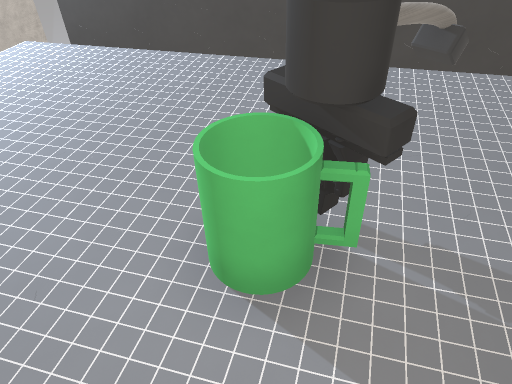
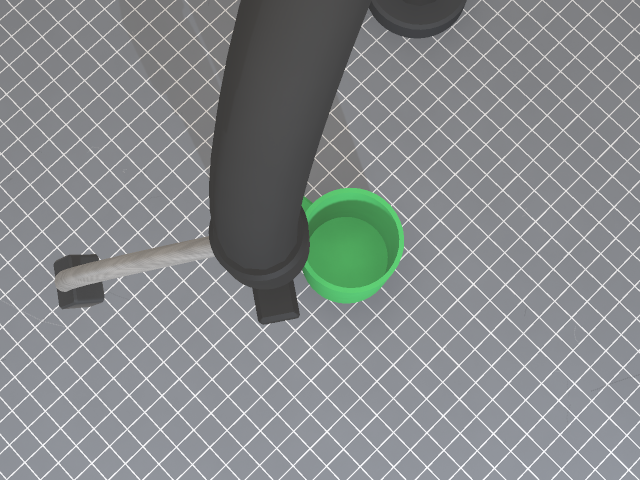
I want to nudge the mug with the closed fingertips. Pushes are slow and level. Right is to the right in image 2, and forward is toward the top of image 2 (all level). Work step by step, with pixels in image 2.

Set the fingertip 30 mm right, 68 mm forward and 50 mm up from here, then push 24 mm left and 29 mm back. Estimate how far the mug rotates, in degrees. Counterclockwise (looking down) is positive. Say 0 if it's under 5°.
Center of mass: (341, 245)
Path: (310, 165) to (278, 203)
Looking along the push, its line passes 55 mm right of the center of mass.
Pushing on the right turns it counterclockwise.
Answer: 25
